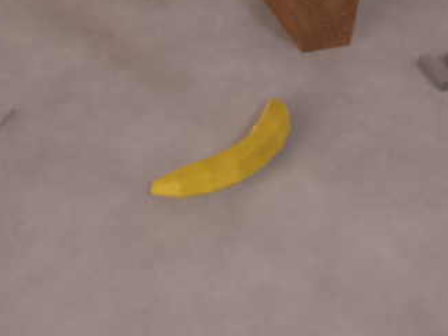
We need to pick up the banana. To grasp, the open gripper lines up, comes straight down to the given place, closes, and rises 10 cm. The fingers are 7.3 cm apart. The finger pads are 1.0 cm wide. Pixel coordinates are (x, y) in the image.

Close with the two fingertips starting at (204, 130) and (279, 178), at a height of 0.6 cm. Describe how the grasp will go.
It's held firmly, and lifts cleanly.
